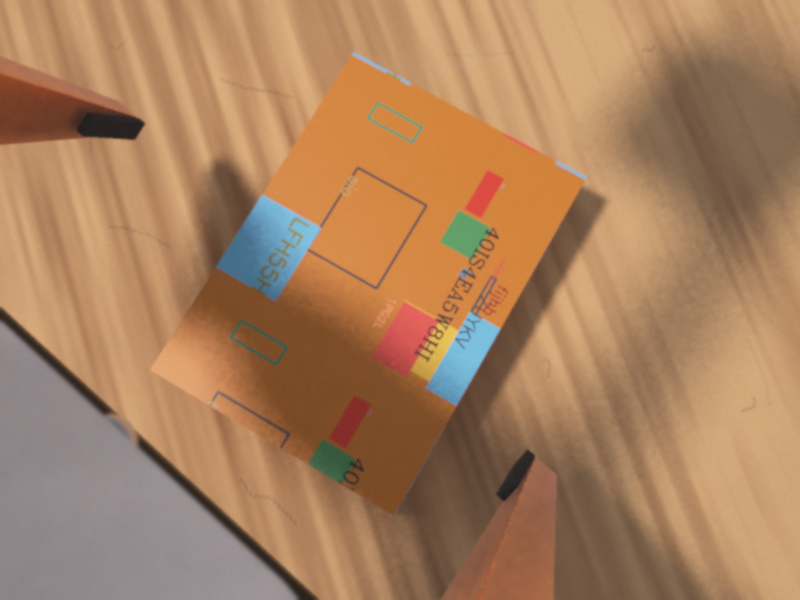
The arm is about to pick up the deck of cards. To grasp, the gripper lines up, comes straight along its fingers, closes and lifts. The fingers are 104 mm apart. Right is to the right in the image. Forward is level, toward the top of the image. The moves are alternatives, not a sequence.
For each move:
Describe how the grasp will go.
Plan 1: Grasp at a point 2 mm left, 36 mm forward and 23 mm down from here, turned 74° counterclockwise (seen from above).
It slips out as the fingers close.
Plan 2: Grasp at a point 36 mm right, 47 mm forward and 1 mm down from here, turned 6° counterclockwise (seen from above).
The fingers miss it, and close on air.
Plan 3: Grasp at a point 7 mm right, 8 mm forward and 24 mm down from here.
It's held firmly, and lifts cleanly.
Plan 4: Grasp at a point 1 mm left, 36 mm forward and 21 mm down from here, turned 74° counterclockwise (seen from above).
It slips out as the fingers close.
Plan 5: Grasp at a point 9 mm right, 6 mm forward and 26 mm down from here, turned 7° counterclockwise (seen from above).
It's held firmly, and lifts cleanly.
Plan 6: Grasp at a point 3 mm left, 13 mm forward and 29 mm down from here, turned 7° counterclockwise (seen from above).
It's held firmly, and lifts cleanly.
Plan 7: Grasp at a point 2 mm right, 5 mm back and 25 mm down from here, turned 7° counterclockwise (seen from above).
It's held firmly, and lifts cleanly.
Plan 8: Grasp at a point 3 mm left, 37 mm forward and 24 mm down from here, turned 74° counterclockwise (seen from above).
It slips out as the fingers close.
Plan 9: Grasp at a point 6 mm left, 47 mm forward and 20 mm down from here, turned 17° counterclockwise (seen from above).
A finger hits the deck of cards on the way in.
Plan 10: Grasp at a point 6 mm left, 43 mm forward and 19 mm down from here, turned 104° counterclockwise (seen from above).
A finger hits the deck of cards on the way in.
